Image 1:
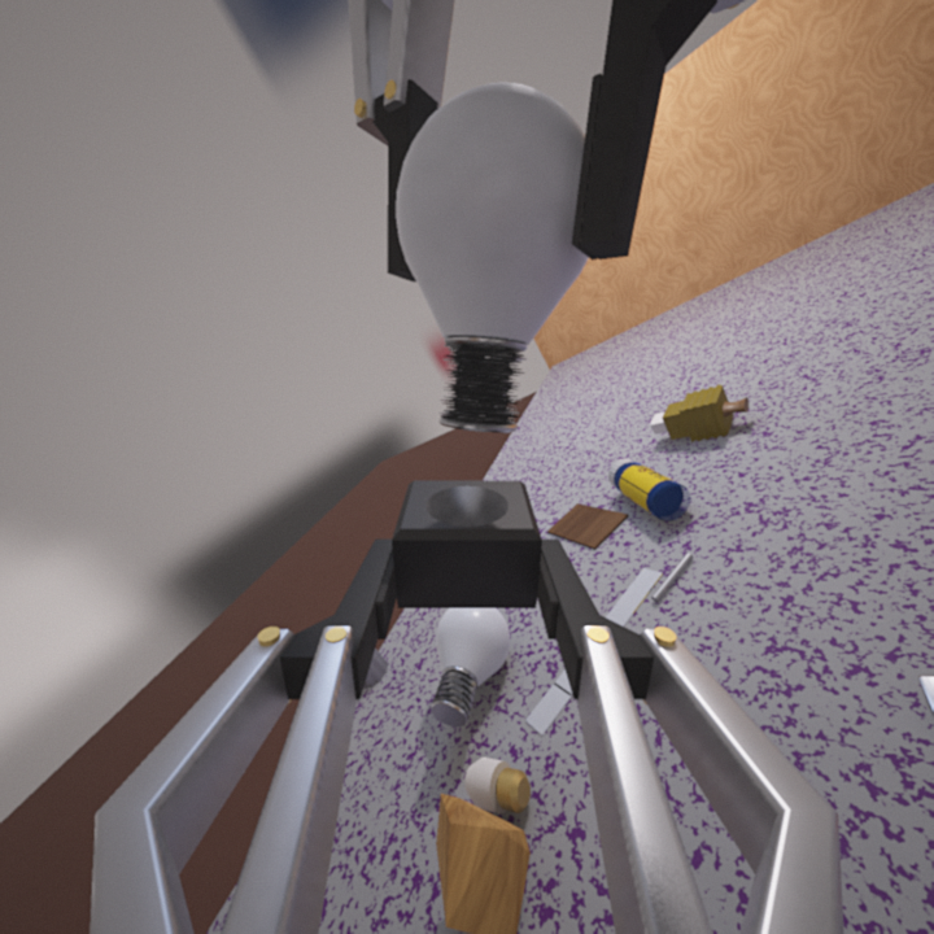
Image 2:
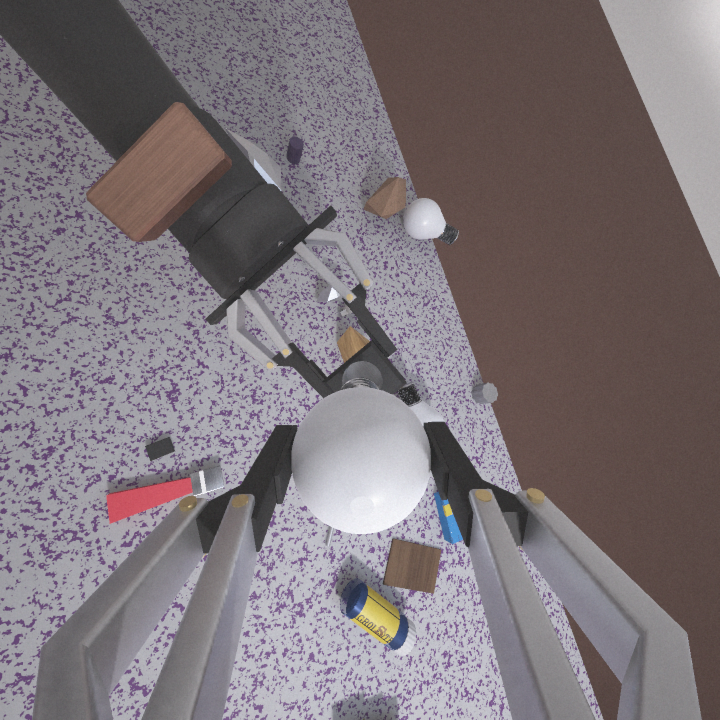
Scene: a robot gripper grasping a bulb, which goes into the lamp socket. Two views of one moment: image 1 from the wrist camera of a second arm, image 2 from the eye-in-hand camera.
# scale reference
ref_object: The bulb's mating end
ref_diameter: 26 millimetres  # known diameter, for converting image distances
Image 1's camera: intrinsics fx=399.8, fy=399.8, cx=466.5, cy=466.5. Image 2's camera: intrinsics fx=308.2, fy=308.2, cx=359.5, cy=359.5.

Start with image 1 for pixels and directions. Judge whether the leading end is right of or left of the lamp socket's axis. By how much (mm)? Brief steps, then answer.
Leading end at (478, 427), lamp socket at (467, 504)
Gap along the axis ≈ 25.4 mm
Pushed straight in, it lands at (477, 498)
Its miss has a component of 10.0 px right
Scale that way ≈ 2.99 px/mm
Offset = 10.0 / 2.99 = 3.3 mm
Final answer: Right, 3.3 mm

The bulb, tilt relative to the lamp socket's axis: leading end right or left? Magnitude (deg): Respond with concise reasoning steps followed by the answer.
Leading end at (478, 427)
50 mm back along its center line: (493, 254)
If it were straight, that would be at (480, 245)
The difference has a component of 14.5 px right
At about 3.62 px/mm, that's 14.5 / 3.62 = 4.0 mm
Its tail end leans asin(4.0 / 50) = 5° that way, so its leading end points left
Final answer: Left, 5 degrees

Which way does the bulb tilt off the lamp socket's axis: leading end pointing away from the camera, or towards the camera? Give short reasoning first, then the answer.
If it were straight, the bulb would be seen about 72° from end-on
It's seen about 84° from end-on
Its tail end leans 84 - 72 = 12° away from the camera, so its leading end points towards the camera
Final answer: Towards

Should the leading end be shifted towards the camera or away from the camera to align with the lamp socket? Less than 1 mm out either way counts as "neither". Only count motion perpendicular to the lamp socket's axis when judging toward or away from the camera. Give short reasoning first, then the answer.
Leading end at (478, 427), lamp socket at (467, 504)
Gap along the axis ≈ 25.4 mm
Pushed straight in, it lands at (477, 498)
Its miss has a component of 5.7 px away from the camera
Scale that way ≈ 1.43 px/mm
Offset = 5.7 / 1.43 = 4.0 mm
Final answer: Towards
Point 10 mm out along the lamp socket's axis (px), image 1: (467, 476)
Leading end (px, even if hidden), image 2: (359, 396)
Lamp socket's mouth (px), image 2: (362, 381)
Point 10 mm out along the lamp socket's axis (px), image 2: (361, 383)
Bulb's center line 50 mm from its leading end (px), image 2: (360, 443)
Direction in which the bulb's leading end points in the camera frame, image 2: [-0.01, -0.30, 0.95]
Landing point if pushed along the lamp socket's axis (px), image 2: (362, 388)
